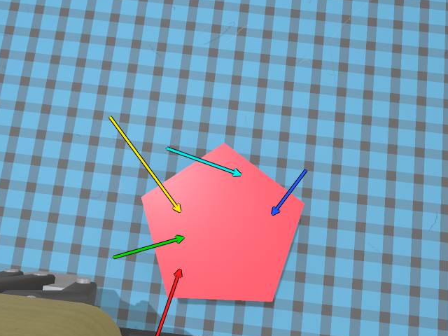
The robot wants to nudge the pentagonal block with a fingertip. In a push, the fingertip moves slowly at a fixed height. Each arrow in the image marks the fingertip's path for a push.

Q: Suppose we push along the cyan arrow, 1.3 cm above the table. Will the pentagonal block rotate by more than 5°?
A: Yes.

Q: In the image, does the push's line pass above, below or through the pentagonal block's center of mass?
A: Above it

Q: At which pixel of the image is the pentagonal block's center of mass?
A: (220, 227)

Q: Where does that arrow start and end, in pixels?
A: From (167, 148) to (239, 174)
